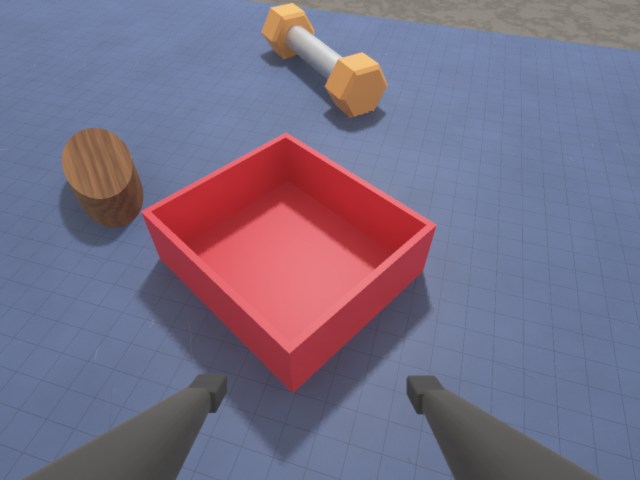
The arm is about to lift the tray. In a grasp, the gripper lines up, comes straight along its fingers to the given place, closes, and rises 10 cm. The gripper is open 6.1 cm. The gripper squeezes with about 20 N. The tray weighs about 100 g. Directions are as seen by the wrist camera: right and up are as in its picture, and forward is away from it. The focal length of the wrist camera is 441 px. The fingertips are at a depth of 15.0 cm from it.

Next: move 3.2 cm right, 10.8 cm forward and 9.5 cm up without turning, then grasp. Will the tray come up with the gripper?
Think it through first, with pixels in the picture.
Open fingertips: [320, 161] and [424, 162]
Their height above the table: 6.1 cm
Way in: clear.
Between the pads: nothing. They close 2.5 cm to the side of it.
Answer: No

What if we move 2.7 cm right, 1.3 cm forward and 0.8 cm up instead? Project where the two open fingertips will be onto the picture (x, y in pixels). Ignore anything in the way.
[308, 350] and [473, 352]

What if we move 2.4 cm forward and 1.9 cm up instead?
[240, 316] and [394, 317]

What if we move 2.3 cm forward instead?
[239, 364] and [394, 365]

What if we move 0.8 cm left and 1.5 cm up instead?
[203, 340] and [382, 341]

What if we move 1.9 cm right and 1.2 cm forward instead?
[286, 373] and [452, 374]

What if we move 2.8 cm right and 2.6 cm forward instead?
[311, 362] and [464, 364]
